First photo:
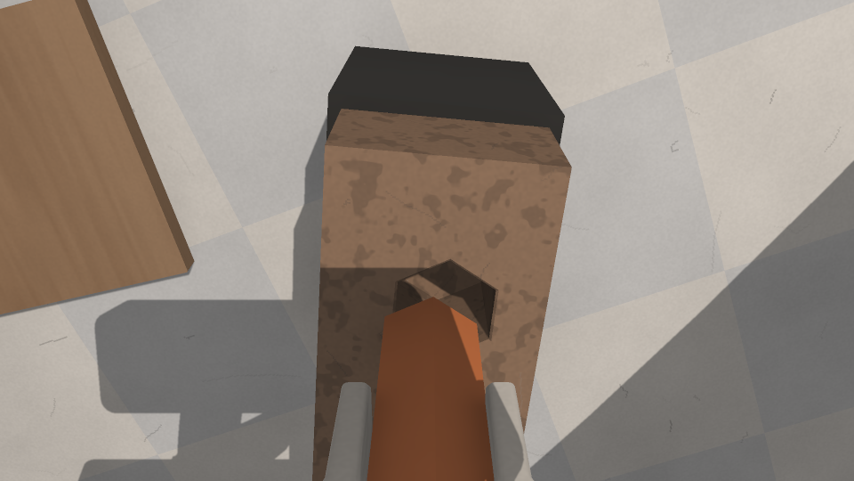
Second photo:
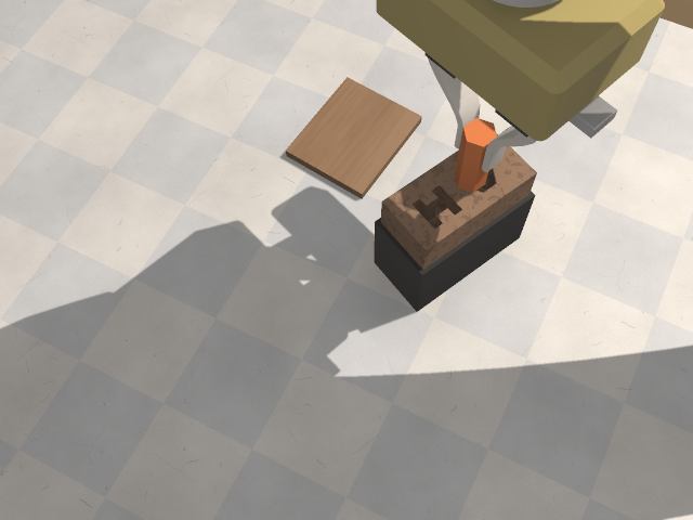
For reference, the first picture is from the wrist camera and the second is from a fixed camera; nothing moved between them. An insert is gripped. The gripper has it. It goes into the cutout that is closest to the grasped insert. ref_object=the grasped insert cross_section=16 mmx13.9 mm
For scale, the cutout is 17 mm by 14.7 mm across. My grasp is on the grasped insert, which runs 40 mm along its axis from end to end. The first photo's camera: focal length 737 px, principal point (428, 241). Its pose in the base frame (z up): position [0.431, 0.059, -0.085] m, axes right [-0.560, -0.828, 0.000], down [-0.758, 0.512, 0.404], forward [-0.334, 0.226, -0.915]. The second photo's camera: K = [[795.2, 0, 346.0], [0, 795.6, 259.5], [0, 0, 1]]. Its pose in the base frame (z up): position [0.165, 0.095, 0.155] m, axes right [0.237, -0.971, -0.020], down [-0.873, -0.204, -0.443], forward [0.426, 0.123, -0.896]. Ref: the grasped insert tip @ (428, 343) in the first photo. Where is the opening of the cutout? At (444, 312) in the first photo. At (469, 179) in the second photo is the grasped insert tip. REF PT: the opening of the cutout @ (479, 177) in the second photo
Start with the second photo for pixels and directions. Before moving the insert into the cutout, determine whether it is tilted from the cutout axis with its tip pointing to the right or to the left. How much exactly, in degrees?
0.0°
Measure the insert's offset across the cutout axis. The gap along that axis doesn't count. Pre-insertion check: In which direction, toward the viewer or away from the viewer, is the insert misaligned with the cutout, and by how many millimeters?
Toward the viewer, 2.7 mm
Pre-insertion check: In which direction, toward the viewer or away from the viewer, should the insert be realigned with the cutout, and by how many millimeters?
Away from the viewer, 2.7 mm
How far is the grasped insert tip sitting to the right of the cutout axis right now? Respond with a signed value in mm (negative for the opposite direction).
-4.6
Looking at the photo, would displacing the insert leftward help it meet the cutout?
No
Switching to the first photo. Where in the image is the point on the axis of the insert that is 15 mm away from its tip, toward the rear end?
(428, 402)
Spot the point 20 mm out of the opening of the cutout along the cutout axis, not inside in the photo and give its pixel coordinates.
(447, 390)
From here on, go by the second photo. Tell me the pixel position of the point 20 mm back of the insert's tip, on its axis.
(474, 156)
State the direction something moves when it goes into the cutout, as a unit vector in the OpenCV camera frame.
[0.02, 0.44, 0.90]
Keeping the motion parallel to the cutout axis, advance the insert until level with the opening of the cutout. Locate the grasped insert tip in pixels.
(469, 180)
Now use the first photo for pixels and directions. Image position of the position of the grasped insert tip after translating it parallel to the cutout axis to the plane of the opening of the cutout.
(428, 339)
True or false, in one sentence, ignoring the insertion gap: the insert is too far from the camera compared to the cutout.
True, it is too far from the camera.
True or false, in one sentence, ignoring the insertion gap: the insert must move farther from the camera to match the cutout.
False, it must not move farther from the camera.
